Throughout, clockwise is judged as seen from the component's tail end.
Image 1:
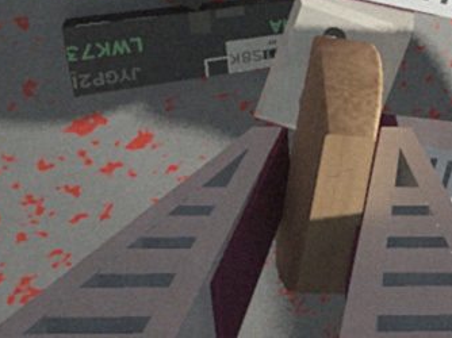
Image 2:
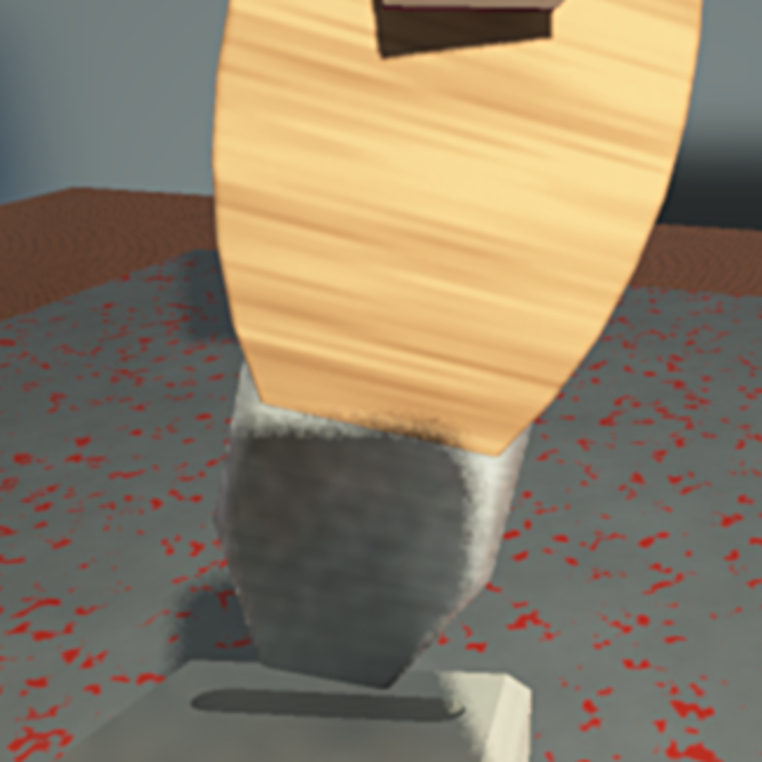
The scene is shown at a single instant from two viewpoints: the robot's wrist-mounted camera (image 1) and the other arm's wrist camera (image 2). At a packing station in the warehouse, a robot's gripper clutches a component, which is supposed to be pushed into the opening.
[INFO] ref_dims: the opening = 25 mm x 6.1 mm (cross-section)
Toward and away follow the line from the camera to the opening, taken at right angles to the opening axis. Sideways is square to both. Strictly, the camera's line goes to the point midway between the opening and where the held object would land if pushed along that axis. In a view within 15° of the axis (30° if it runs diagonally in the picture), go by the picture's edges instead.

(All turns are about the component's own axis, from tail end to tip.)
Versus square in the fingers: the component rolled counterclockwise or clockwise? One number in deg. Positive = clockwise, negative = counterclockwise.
10
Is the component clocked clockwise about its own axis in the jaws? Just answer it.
yes
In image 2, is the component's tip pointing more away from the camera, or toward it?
away
